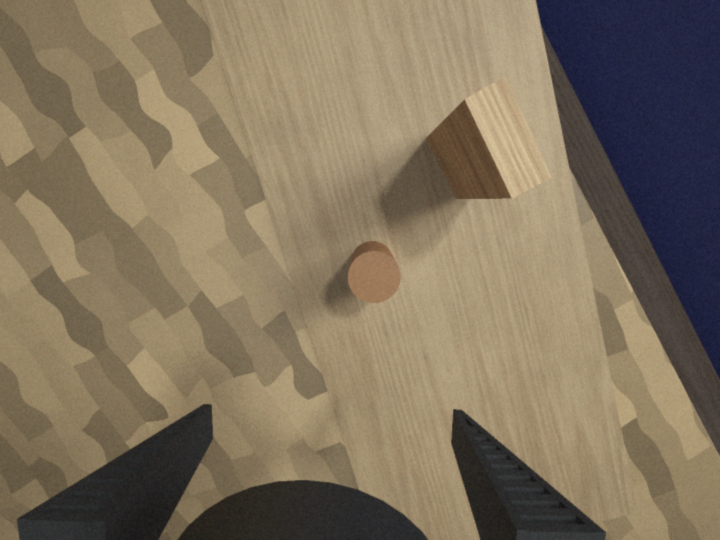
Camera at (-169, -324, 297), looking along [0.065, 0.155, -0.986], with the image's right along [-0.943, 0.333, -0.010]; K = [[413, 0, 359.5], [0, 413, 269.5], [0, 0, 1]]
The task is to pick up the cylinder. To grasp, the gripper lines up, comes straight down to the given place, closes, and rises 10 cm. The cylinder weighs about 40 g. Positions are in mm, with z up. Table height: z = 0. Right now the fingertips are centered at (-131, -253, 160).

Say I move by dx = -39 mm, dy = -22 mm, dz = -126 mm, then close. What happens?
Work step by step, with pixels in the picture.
Open fingertips: (325, 270) and (459, 272)
Their height above the table: 34 mm
Way in: clear.
The fingers overlap it by 25 mm from their tips.
Width at the pads: 30 mm
Once gripped, the pads press on it head-on.
Weight: about 40 g
Center of mass: (373, 268), 1 mm horizontally from the middle of where it's gripped
The pads can hold that.
Answer: It's held firmly, and lifts cleanly.

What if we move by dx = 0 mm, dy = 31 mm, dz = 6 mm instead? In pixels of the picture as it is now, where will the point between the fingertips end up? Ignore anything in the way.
(360, 509)

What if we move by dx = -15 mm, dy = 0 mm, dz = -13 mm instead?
(370, 394)
